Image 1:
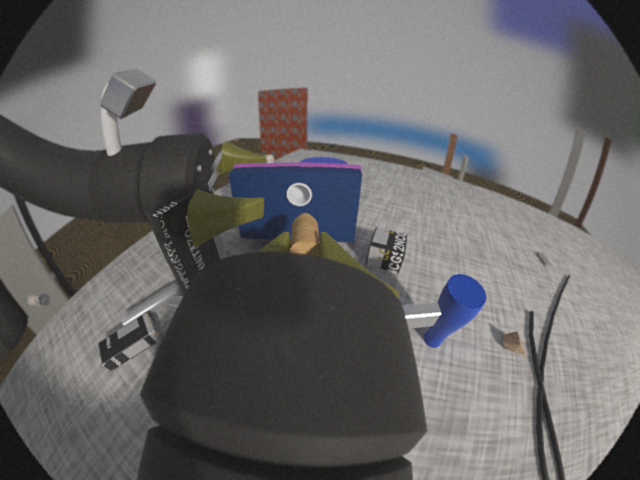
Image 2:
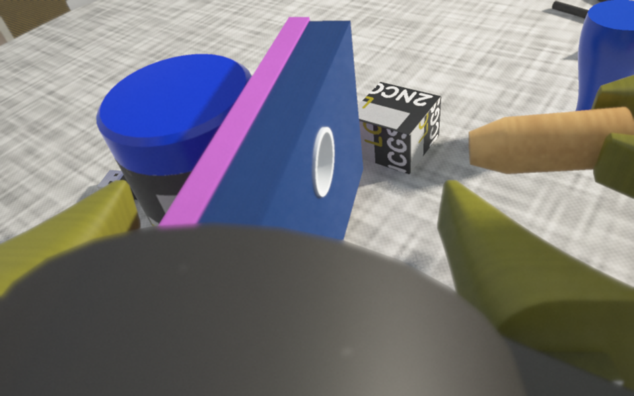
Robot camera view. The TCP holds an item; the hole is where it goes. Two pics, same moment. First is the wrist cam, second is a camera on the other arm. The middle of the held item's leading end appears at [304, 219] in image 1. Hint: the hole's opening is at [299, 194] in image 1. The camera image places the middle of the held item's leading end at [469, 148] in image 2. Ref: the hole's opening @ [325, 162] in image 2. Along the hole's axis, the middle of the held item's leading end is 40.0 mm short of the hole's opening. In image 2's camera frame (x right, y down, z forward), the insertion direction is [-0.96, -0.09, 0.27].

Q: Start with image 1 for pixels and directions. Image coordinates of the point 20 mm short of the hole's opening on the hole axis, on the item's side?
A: [295, 206]
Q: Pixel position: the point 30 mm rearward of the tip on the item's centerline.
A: [305, 244]
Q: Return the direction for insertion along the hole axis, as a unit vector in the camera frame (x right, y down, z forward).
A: [0.04, -0.60, 0.80]
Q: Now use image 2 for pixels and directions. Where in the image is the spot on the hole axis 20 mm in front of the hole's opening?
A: [393, 166]
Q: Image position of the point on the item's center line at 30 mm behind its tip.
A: [587, 140]
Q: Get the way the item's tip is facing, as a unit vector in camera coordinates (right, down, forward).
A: [-0.96, 0.04, 0.26]
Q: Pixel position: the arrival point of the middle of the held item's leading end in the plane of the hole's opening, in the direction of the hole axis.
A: [331, 140]
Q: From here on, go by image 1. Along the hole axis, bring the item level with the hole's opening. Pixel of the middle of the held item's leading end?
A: [309, 193]
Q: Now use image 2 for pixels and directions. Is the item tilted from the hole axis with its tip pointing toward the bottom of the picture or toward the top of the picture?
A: down
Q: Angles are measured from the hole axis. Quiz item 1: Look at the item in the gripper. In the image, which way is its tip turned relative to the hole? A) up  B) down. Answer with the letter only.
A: B
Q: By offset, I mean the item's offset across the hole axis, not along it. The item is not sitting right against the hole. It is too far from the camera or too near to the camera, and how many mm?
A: Too far from the camera, by 6 mm.
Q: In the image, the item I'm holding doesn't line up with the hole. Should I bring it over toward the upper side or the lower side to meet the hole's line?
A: lower
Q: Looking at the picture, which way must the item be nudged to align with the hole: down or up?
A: Down
